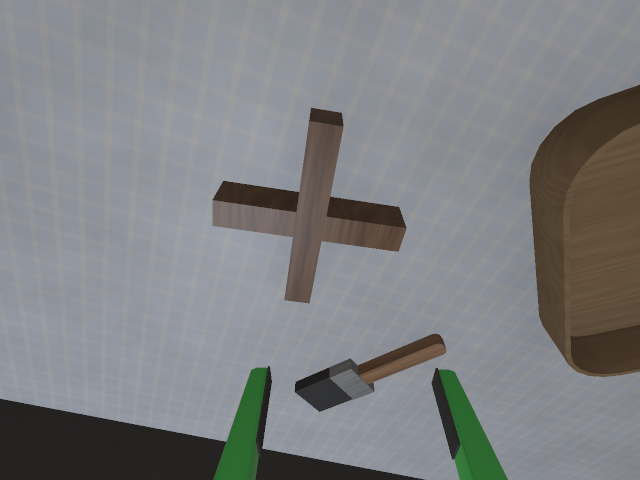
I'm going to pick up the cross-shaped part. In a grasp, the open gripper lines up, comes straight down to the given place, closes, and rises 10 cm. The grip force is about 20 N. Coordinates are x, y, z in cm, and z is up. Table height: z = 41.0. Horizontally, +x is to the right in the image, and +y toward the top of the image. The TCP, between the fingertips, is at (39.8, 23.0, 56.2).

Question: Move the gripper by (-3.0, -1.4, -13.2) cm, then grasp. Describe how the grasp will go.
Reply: A finger hits the cross-shaped part on the way in.
